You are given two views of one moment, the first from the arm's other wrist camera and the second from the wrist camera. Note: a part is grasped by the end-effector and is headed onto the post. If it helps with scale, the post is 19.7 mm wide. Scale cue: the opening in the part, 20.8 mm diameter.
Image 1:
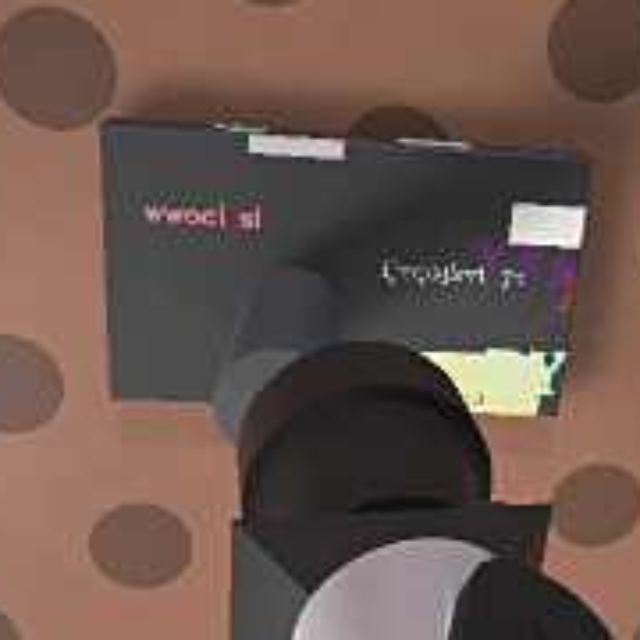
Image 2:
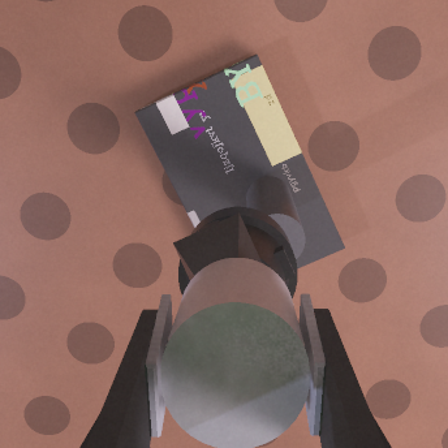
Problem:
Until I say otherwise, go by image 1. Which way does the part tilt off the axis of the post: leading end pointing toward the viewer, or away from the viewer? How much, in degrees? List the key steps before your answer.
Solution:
Leading end at (355, 444)
30 mm back along its center line: (400, 597)
If it were straight, that would be at (356, 583)
The difference has a component of 14.1 px away from the viewer
At about 8.23 px/mm, that's 14.1 / 8.23 = 1.7 mm
Its tail end leans asin(1.7 / 30) = 3° that way, so its leading end points toward the viewer
Final answer: 3° toward
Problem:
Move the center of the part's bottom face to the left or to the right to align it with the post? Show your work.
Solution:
Leading end at (355, 444), post at (275, 405)
Gap along the axis ≈ 29.3 mm
Pushed straight on, it lands at (355, 358)
Its miss has a component of 75.3 px to the right
Scale that way ≈ 6.29 px/mm
Offset = 75.3 / 6.29 = 12.0 mm
Final answer: left
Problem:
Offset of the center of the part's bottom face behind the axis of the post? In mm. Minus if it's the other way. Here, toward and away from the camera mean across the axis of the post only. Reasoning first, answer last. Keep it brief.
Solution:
Image 1: leading end at (355, 444), post at (275, 405)
Image 2: leading end at (238, 260), post at (276, 240)
Let g be the gap along the axis, d the offset away from image 1's camera, and s the offset to the right in image 1
s ≈ 12.0 mm
In image 1 it looks 3.4 mm out along the axis: 0.44 g + 0.9 d - 0.08 s = 3.4
In image 2 it looks 3.4 mm out along the axis: 0.42 g - 0.19 d - 0.89 s = 3.4
Solving: g = 29.2 mm, d = -9.5 mm
Final answer: -9.5
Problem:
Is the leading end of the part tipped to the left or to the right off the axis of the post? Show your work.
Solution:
Leading end at (355, 444)
30 mm back along its center line: (400, 597)
If it were straight, that would be at (356, 583)
The difference has a component of 45.7 px to the right
At about 9.73 px/mm, that's 45.7 / 9.73 = 4.7 mm
Its tail end leans asin(4.7 / 30) = 9° that way, so its leading end points to the left
Final answer: left
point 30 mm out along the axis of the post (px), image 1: (258, 504)
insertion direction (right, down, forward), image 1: [-0.11, -0.35, 0.93]
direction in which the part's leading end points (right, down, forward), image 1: [-0.25, -0.41, 0.88]
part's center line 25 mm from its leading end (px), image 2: (237, 294)
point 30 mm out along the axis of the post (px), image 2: (285, 285)
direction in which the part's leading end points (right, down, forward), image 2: [0.00, -0.04, 1.00]
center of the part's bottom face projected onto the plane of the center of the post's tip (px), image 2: (238, 220)
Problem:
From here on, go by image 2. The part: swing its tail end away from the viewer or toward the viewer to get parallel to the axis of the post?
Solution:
away
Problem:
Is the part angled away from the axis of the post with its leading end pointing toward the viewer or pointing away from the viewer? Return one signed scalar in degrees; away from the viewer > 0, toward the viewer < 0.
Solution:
10
